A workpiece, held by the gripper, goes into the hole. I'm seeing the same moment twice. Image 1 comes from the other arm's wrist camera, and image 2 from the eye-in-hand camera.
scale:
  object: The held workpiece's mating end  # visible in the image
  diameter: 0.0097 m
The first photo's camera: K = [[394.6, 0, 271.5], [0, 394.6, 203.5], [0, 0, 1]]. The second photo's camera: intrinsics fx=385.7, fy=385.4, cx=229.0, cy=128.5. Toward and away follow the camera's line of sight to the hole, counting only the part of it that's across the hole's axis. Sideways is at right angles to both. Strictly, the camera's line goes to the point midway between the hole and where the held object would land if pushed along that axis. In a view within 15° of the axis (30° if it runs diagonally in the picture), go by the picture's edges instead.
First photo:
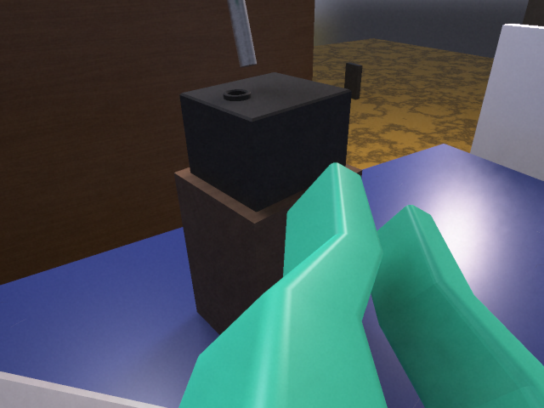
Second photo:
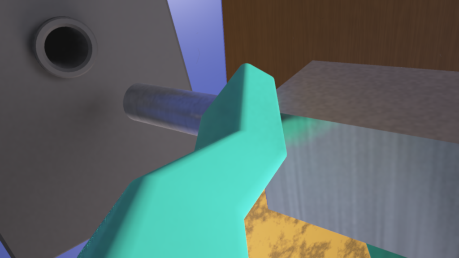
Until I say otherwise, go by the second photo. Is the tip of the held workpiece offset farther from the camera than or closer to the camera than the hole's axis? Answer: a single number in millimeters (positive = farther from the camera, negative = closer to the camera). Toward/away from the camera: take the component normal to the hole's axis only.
19
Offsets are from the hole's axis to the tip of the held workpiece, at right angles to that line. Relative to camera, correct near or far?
Near
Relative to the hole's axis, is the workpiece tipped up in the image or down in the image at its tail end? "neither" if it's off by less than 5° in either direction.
Up
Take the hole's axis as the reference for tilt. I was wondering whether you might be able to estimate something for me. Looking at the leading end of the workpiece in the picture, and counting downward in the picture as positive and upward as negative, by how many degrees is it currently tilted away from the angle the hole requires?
+12°
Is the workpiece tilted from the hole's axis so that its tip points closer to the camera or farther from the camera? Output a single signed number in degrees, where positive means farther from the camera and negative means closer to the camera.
-15
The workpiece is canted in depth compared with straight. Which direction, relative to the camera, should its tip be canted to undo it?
Away from the camera
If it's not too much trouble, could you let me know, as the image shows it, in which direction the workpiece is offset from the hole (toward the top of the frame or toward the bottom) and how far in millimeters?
Toward the bottom of the frame, 3 mm
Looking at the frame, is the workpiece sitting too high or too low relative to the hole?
Too low
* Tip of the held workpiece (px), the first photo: (248, 65)
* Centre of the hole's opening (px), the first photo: (236, 92)
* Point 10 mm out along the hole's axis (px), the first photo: (235, 73)
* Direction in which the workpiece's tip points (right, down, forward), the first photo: [0.19, 0.95, 0.24]
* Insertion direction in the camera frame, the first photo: [0.02, 0.86, 0.51]
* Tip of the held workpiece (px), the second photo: (138, 101)
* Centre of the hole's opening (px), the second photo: (67, 48)
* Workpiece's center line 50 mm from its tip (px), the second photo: (319, 138)
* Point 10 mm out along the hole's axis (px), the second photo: (77, 52)
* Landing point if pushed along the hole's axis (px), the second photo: (125, 94)
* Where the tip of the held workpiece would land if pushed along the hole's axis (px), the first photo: (249, 83)
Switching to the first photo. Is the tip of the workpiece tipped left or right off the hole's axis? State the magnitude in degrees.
Right, 8°
